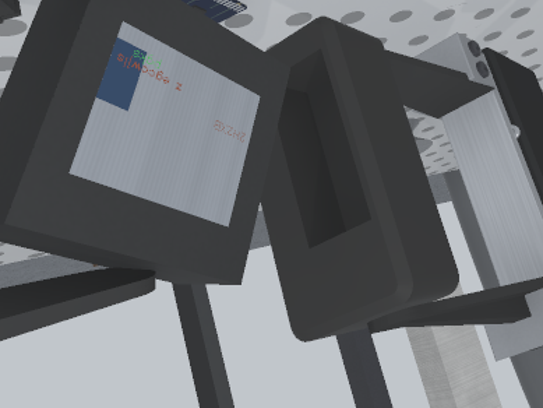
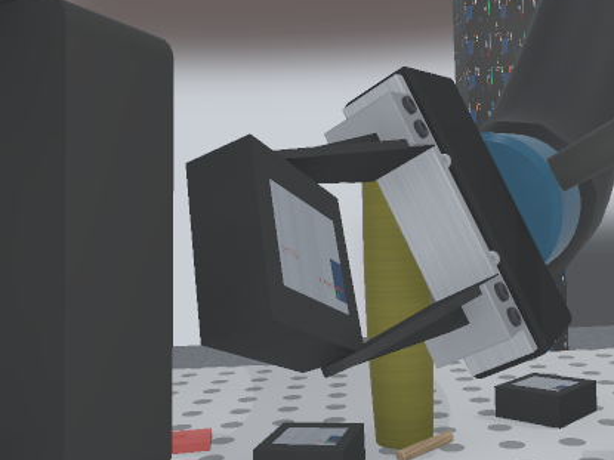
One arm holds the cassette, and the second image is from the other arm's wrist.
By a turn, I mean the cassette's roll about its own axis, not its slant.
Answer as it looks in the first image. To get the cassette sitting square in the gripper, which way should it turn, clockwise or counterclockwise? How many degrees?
Clockwise, 8°

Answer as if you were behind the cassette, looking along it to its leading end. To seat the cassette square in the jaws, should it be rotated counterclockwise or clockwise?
Clockwise

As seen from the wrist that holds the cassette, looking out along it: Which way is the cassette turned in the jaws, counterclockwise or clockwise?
Counterclockwise

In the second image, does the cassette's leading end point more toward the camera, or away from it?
Toward

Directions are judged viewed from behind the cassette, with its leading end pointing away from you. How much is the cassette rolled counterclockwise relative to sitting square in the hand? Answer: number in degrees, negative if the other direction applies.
8
